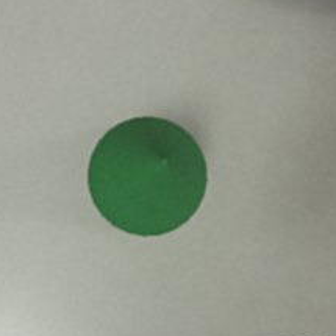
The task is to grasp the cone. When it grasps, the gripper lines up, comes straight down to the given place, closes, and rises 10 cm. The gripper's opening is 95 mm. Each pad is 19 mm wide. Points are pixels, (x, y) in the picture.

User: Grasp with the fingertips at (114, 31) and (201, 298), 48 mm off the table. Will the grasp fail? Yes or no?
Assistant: No
